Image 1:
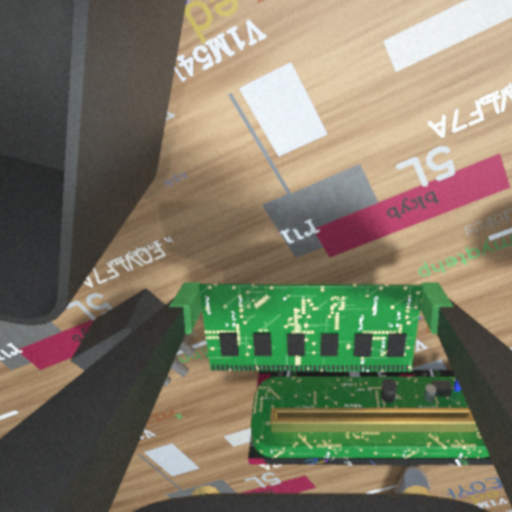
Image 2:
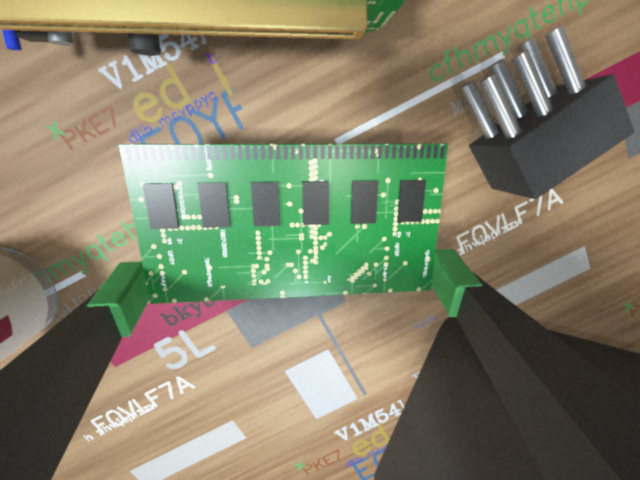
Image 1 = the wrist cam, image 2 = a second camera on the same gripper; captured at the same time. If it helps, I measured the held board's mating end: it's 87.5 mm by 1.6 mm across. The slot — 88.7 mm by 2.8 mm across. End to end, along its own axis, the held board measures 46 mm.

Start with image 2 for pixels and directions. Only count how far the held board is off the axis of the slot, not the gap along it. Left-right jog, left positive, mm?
28.9 mm
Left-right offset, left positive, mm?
-28.9 mm
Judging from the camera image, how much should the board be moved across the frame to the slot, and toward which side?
28.9 mm toward the left
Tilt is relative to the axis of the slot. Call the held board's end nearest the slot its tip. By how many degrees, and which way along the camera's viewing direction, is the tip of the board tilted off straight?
3° toward the camera
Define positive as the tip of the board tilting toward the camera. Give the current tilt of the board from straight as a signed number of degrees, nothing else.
3
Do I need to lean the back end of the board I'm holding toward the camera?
Yes.
